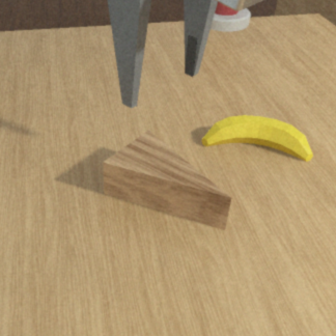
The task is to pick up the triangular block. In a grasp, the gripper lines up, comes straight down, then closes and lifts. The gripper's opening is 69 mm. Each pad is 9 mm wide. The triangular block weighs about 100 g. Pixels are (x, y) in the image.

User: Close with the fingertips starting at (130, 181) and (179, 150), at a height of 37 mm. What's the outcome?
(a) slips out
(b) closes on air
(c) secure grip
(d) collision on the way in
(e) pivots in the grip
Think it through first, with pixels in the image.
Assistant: Way in: clear.
The fingers overlap it by 4 mm from their tips.
Width at the pads: 49 mm
Once gripped, the pads press on it about 15° from head-on.
Weight: about 100 g
Center of mass: (157, 177), 1 mm horizontally from the middle of where it's gripped
The pads can hold that.
Answer: c
